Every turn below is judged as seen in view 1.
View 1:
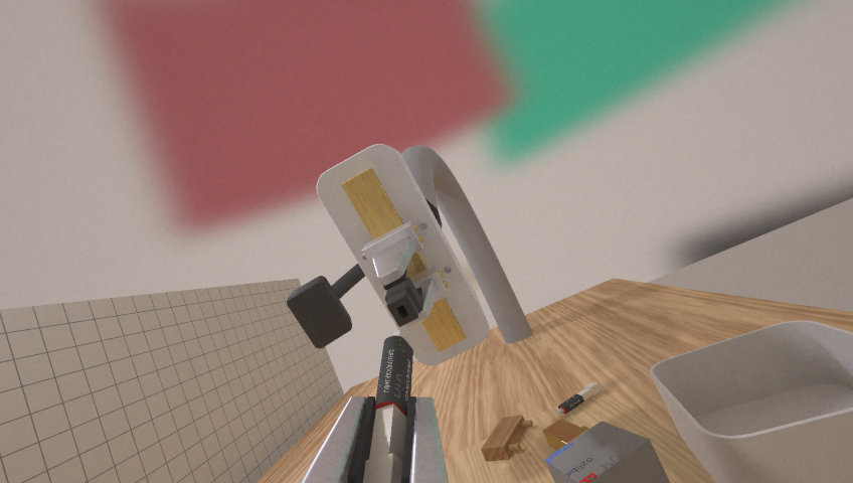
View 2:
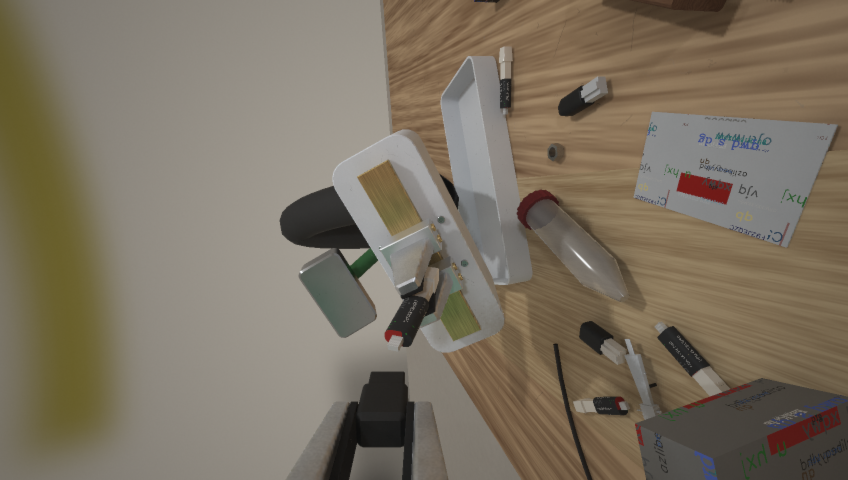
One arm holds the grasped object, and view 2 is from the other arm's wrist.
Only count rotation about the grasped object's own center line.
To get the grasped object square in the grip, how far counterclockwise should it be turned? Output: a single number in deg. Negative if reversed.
-28
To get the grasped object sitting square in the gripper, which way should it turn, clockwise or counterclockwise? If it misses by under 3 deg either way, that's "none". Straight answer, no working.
clockwise
